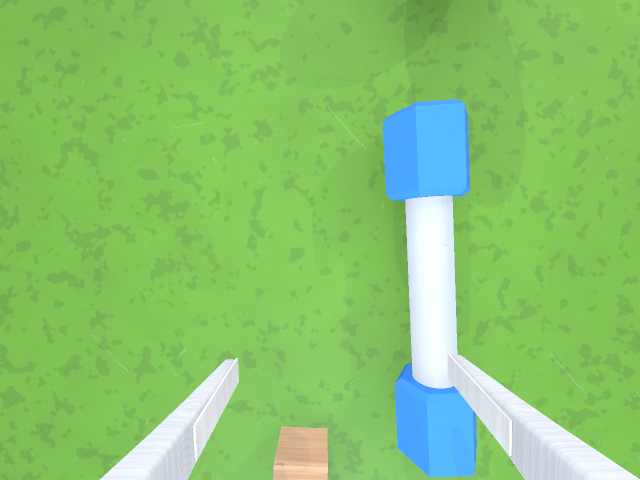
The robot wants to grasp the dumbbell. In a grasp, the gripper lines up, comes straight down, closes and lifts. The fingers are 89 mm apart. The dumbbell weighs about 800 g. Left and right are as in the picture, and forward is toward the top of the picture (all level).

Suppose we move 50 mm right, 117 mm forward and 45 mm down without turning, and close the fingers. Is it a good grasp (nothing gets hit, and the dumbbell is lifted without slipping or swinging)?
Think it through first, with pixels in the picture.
Open fingertips: [348, 123] and [510, 118]
Their height above the table: 14 mm
Way in: clear.
The fingers overlap it by 25 mm from their tips.
Width at the pads: 45 mm
Once gripped, the pads press on it head-on.
Weight: about 800 g
Center of mass: [431, 288], 93 mm horizontally from the middle of where it's gripped
That's more twist than the pads can resist.
Answer: No.

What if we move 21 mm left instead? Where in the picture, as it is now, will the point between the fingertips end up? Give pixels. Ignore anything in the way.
[294, 367]

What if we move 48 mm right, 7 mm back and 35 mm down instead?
[425, 349]
